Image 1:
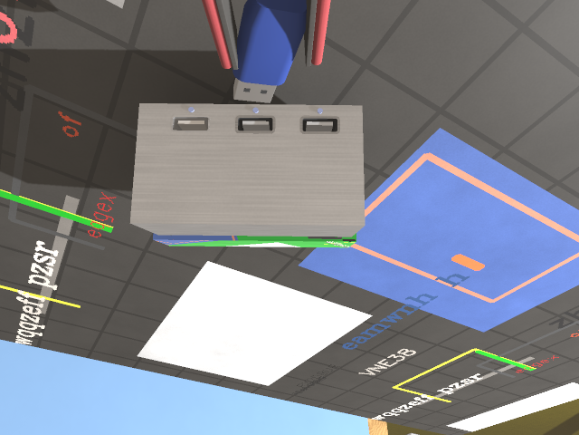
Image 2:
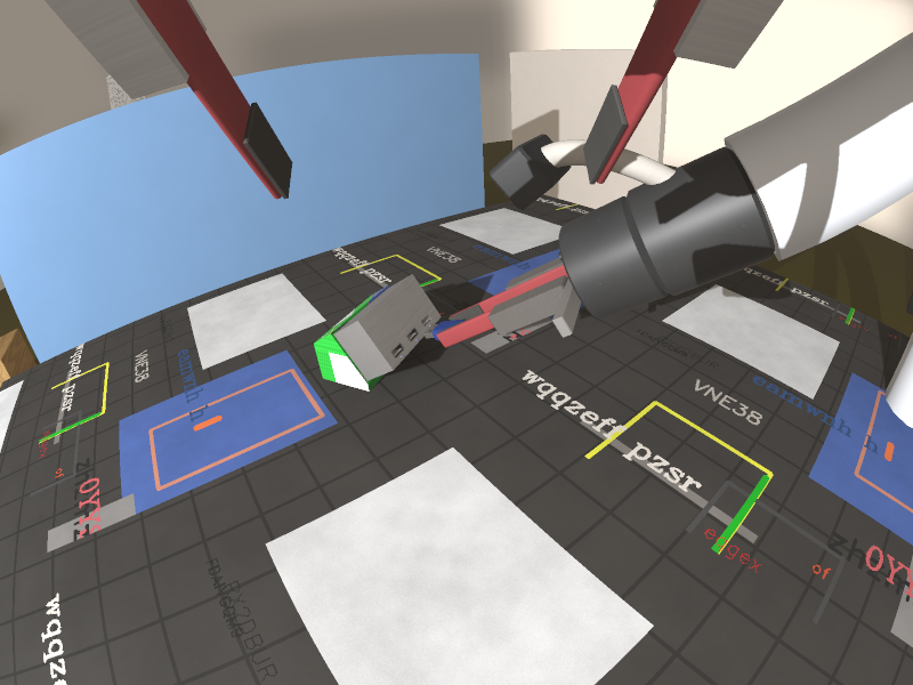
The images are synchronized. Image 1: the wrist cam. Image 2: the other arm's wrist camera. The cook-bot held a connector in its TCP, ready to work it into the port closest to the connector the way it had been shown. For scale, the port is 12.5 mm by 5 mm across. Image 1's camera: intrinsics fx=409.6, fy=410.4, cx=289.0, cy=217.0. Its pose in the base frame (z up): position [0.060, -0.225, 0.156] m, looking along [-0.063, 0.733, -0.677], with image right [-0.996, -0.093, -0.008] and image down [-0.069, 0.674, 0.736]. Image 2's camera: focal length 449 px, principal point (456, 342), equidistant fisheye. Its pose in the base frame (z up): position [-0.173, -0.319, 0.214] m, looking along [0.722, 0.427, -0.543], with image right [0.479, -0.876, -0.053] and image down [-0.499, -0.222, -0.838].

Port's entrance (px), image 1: (255, 124)
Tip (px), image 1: (251, 95)
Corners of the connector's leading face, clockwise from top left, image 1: (233, 87), (269, 91), (270, 103), (233, 99)
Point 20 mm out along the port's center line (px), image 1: (250, 98)
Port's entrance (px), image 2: (412, 334)
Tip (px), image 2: (429, 331)
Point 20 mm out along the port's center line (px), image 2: (430, 326)
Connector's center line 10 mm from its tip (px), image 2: (438, 330)
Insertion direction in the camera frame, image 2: [-0.74, 0.30, 0.60]
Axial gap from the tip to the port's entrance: 16 mm
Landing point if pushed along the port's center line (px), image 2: (414, 337)
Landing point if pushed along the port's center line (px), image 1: (255, 116)
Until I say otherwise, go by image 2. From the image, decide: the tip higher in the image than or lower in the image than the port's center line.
Lower
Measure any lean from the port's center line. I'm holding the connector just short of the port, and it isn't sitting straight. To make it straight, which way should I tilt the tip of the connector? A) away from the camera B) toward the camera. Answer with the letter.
B
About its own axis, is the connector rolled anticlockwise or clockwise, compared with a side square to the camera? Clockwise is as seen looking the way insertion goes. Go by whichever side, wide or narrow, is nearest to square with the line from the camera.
Anticlockwise
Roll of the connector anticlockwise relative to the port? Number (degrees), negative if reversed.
3
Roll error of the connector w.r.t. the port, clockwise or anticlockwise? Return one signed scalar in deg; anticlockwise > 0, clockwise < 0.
3
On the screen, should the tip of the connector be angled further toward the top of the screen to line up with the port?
No
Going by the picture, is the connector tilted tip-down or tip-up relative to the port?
tip-up
